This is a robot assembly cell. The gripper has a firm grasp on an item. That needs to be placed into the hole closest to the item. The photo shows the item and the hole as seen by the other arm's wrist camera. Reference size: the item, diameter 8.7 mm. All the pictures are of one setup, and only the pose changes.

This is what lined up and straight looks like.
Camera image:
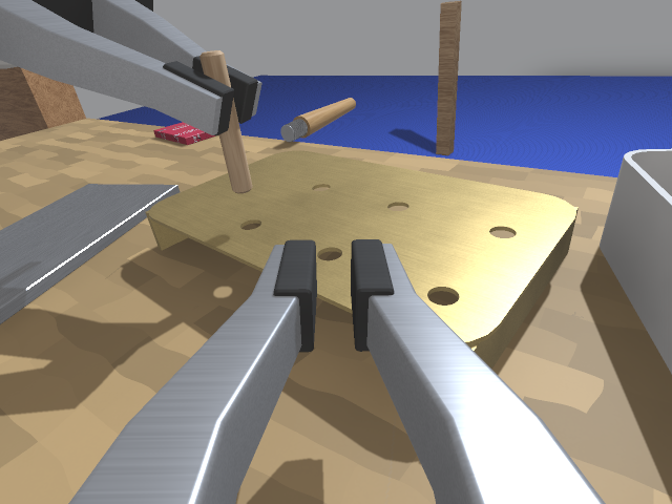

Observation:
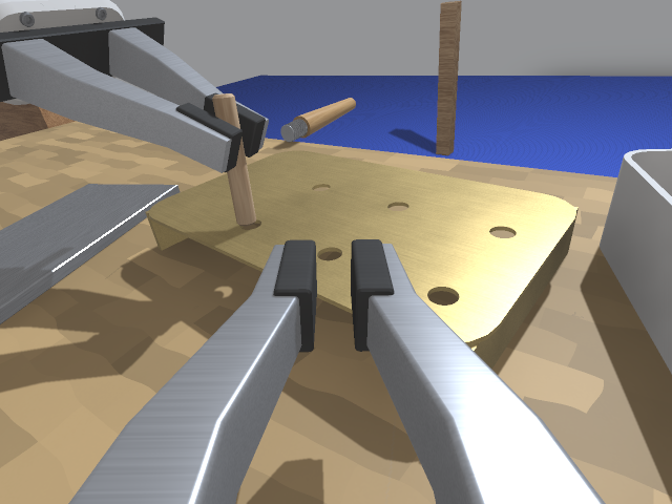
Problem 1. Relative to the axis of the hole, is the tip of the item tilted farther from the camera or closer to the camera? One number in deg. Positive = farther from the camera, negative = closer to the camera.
-5.9

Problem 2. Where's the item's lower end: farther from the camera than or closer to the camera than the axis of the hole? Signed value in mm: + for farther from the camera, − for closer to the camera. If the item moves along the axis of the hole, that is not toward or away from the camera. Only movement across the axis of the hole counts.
-0.9
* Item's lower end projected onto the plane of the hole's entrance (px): [247, 226]

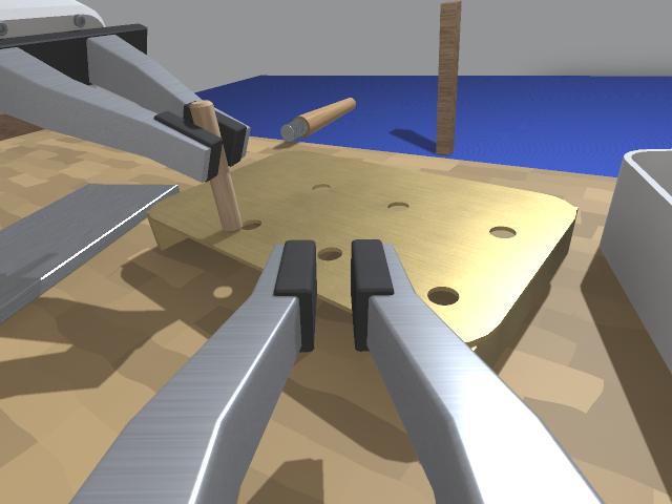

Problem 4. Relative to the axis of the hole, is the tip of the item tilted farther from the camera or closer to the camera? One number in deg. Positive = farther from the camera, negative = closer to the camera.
0.0

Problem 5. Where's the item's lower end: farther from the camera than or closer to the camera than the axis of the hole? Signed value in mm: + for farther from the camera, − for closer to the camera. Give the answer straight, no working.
-1.2
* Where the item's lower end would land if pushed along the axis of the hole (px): [233, 229]

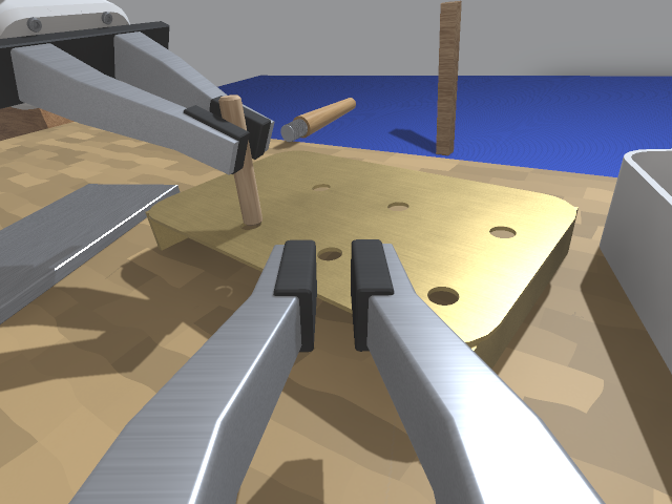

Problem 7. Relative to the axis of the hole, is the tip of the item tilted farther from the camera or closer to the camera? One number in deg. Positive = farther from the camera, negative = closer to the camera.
-2.5

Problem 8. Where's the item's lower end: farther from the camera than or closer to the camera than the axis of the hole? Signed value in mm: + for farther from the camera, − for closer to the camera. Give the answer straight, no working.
0.5
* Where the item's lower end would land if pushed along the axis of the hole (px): [253, 223]

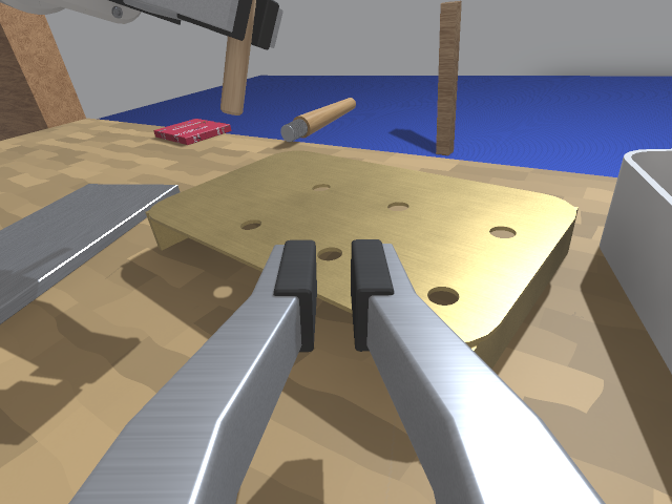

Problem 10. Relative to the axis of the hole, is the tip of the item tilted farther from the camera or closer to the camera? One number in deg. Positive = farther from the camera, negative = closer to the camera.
-5.2

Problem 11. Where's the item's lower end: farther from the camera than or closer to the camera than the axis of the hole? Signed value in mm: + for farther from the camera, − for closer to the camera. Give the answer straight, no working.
2.9
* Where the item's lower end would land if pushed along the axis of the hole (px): [255, 221]

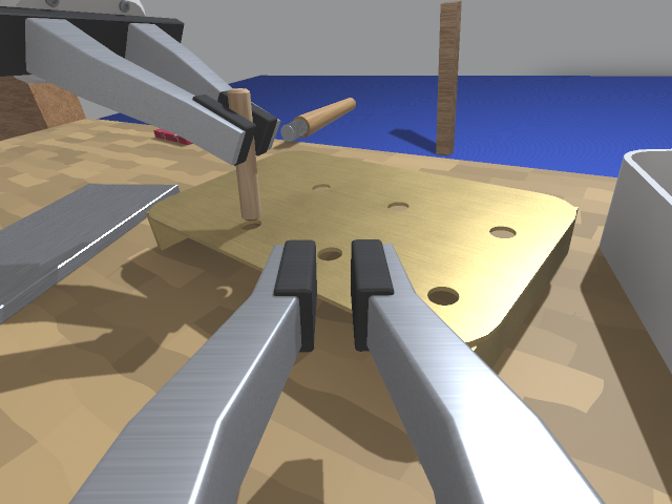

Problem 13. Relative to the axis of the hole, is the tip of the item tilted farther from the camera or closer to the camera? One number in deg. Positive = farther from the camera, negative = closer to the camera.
-2.8

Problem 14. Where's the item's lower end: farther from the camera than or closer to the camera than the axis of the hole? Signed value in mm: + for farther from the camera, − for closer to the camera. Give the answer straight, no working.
1.1
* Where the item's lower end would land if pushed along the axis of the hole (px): [252, 223]

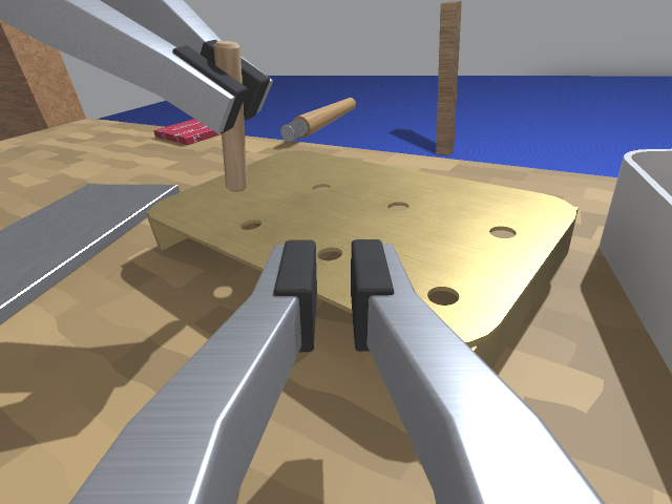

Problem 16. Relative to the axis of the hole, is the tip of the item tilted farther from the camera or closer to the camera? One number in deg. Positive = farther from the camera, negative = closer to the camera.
6.8

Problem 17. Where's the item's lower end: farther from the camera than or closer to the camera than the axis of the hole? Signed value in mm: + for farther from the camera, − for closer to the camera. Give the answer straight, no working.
-5.8
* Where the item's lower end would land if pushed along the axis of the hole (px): [247, 231]

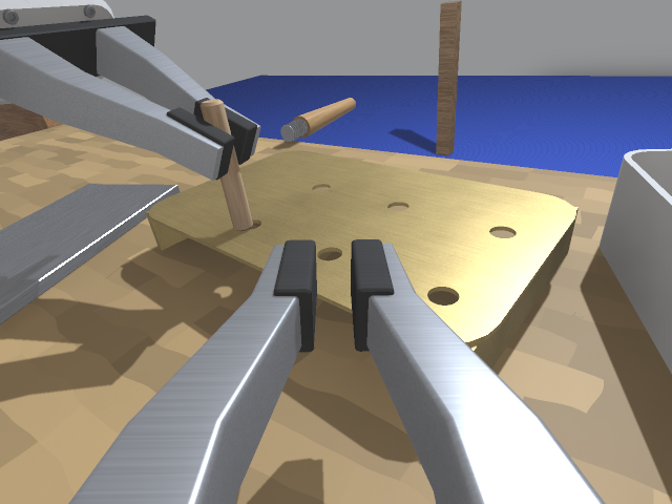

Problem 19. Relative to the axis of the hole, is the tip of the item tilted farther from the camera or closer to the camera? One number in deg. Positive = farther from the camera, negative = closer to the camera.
-0.7

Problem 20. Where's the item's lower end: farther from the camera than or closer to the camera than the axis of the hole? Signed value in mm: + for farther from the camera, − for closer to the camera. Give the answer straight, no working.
-2.0
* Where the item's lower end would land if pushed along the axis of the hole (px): [243, 228]
